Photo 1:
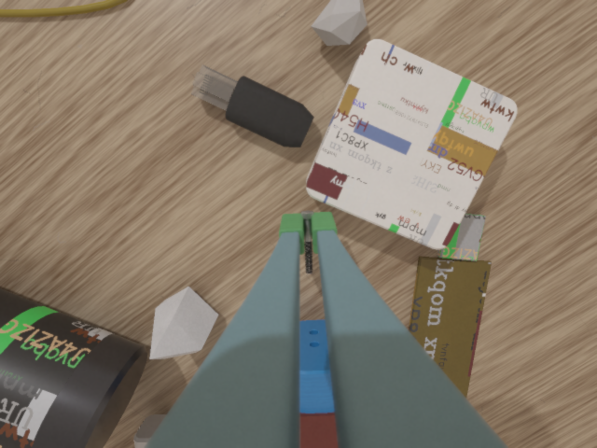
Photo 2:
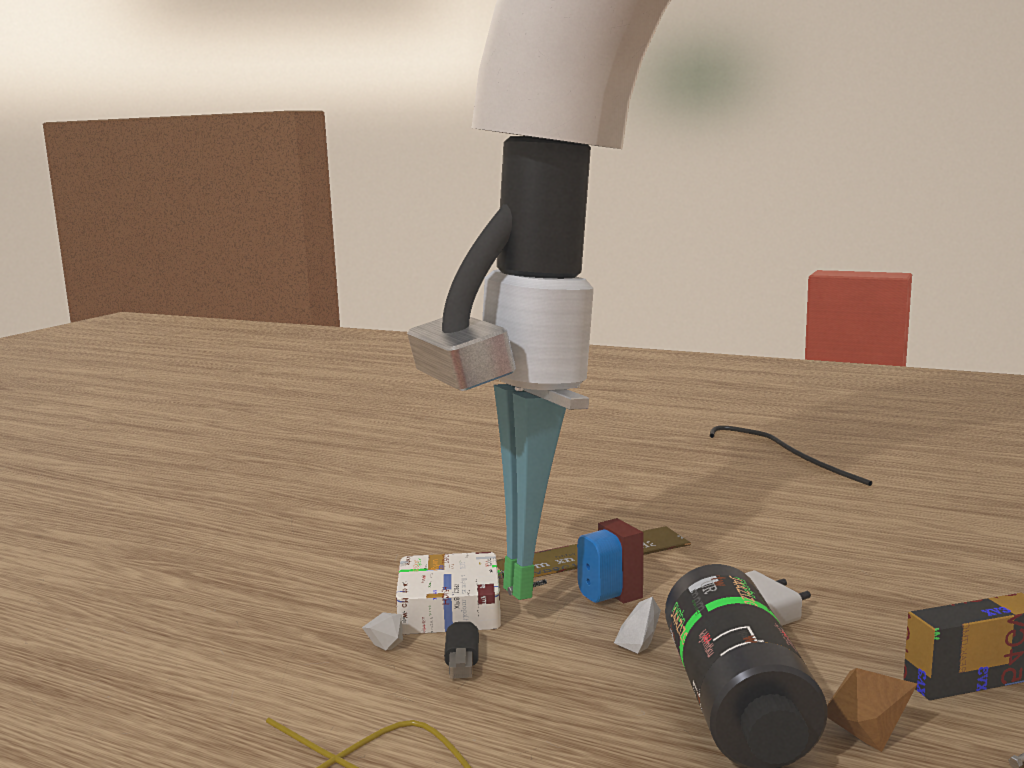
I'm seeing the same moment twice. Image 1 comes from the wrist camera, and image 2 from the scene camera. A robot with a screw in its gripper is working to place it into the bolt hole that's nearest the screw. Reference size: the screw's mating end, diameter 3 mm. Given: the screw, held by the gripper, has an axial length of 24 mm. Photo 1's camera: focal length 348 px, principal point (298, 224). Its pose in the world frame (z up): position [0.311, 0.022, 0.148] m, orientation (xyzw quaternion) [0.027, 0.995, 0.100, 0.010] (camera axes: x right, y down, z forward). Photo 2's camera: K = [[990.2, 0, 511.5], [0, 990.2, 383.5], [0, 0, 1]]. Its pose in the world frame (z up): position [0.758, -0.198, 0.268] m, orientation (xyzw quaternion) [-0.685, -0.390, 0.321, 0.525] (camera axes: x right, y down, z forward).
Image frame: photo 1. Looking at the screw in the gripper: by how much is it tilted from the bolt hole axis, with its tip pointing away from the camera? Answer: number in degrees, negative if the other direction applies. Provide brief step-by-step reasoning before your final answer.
Tip at (309, 272)
20 mm back along its center line: (307, 221)
If it were straight, that would be at (306, 221)
The difference has a component of 0.0 px away from the camera
At about 0.52 px/mm, that's 0.0 / 0.52 = 0.0 mm
Its back end leans asin(0.0 / 20) = 0° that way
Answer: 0
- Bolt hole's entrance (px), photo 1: (314, 344)
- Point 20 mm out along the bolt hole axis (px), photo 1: (312, 296)
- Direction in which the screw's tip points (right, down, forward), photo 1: [0.04, 0.98, 0.20]
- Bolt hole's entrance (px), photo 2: (588, 566)
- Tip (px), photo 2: (545, 581)
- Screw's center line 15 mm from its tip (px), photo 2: (522, 587)
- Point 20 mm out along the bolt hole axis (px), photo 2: (559, 575)
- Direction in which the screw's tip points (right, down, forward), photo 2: [0.88, -0.14, 0.45]
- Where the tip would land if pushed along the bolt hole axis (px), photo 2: (588, 569)
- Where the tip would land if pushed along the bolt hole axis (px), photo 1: (312, 342)
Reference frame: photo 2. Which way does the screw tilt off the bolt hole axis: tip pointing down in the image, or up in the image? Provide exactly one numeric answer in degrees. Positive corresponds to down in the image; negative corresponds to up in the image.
0
